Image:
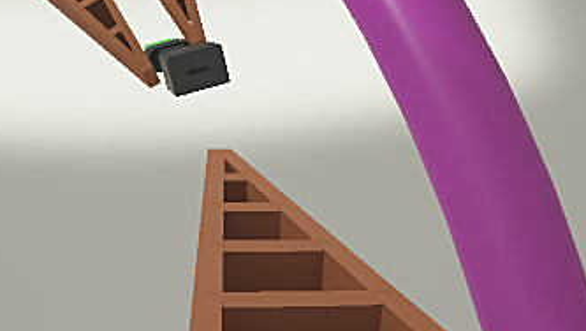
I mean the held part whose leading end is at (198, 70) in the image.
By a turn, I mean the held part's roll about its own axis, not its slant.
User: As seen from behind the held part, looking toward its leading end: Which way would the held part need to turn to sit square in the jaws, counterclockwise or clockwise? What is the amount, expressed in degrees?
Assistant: clockwise, 15°
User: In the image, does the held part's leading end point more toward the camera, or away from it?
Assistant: toward
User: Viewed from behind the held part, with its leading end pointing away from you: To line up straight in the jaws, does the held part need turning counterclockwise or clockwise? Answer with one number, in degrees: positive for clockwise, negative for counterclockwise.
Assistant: 15
